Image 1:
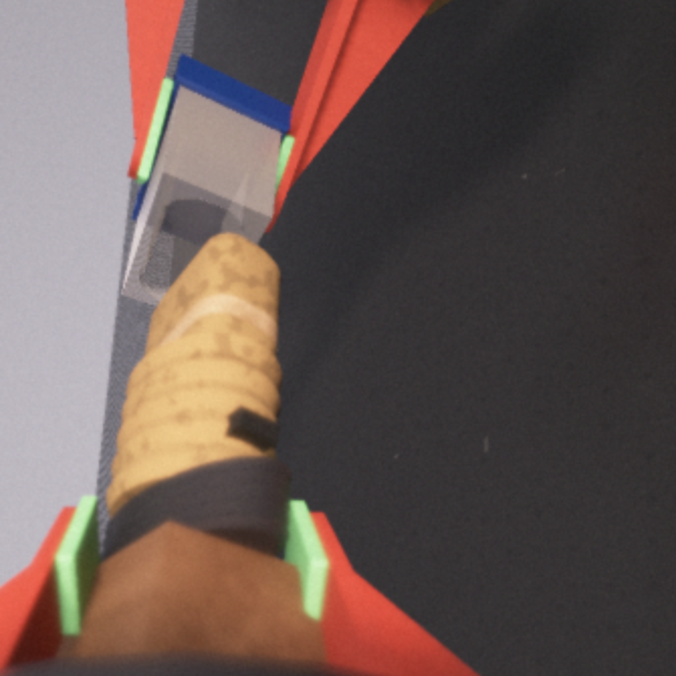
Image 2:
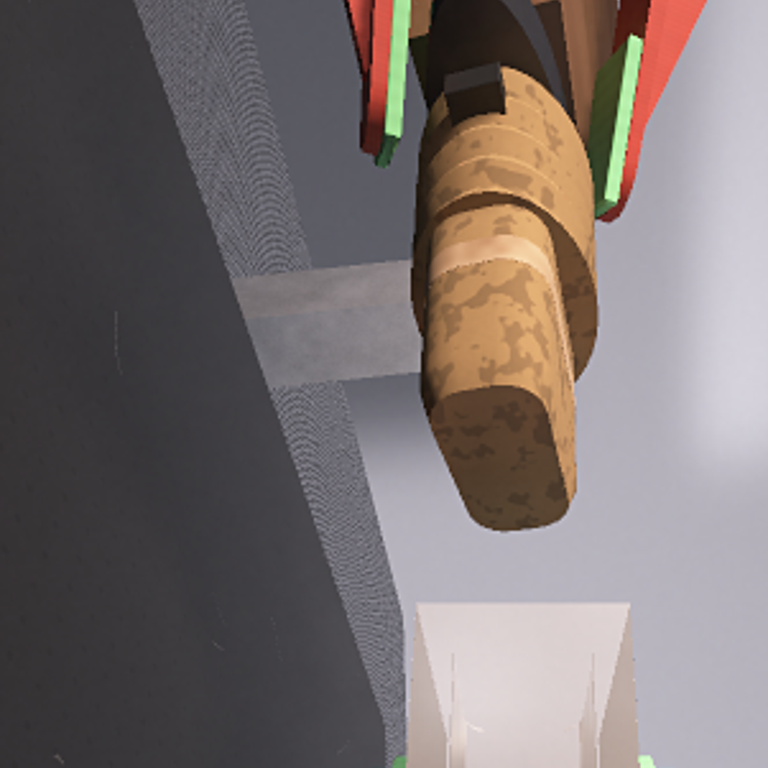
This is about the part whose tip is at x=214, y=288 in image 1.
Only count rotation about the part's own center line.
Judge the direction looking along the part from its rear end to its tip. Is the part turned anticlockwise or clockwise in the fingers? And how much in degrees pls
31.0° clockwise

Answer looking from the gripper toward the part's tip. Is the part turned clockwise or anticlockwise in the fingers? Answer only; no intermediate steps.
clockwise

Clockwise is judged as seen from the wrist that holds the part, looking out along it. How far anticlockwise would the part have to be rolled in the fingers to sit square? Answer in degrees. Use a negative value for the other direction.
31.0
